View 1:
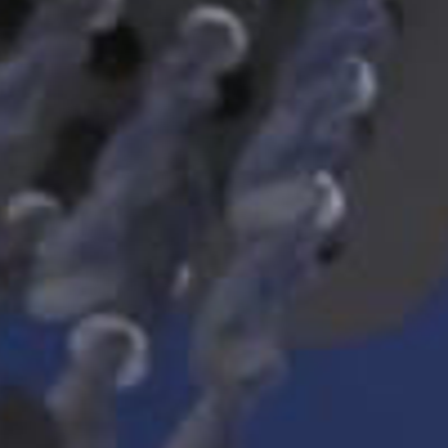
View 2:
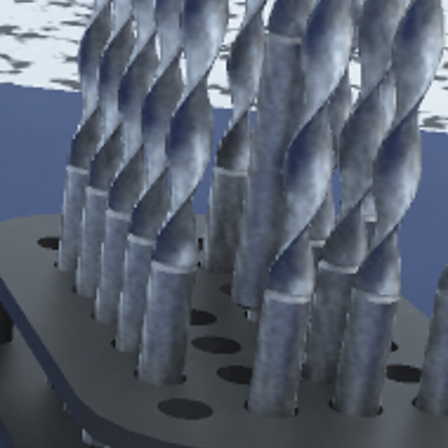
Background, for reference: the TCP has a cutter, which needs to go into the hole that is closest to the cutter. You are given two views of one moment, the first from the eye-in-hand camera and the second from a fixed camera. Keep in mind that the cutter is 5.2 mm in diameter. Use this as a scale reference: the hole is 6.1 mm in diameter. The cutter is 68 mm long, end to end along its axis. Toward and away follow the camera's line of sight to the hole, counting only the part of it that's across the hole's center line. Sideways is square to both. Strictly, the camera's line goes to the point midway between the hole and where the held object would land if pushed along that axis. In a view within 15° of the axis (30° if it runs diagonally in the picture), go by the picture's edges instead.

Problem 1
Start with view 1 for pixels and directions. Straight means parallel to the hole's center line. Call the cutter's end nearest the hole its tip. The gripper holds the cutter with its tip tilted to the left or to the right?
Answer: The tip is tilted to the left.
